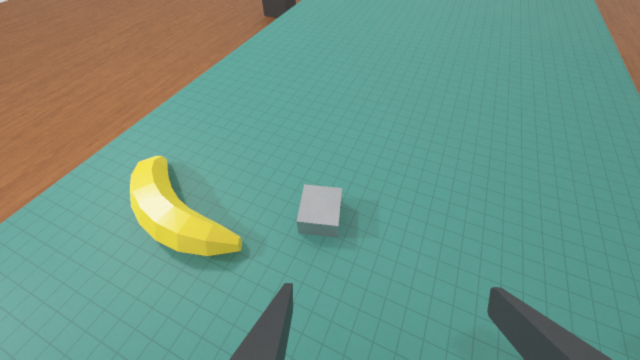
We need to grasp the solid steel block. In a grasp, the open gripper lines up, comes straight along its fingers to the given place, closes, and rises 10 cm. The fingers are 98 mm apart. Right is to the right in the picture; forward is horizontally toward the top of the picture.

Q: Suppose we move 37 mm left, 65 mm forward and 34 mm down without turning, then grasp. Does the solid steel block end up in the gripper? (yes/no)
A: no
